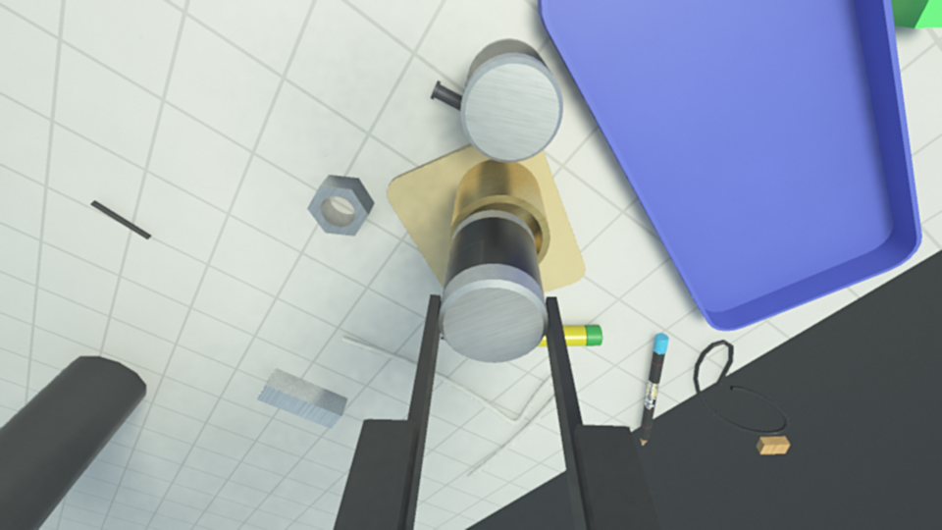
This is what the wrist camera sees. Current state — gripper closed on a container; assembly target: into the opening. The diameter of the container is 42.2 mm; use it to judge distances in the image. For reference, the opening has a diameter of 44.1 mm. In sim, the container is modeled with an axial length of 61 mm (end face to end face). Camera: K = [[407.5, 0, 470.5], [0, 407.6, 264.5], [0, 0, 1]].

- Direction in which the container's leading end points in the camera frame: [0.04, -0.55, 0.84]
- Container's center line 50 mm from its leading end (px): (492, 308)
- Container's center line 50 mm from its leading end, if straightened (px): (493, 312)
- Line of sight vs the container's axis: 30 degrees

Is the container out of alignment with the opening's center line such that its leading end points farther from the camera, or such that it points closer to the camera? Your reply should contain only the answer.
Farther

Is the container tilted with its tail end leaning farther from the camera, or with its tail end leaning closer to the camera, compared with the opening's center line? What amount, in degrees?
Closer, 2 degrees

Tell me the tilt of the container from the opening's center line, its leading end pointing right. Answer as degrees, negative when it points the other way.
0
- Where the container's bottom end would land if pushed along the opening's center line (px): (492, 241)

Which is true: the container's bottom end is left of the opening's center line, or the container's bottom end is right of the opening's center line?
Left

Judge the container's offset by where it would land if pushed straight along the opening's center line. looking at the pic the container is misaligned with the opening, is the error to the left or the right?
to the left
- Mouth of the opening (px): (499, 241)
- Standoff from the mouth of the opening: 5 mm
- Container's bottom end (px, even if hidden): (492, 246)
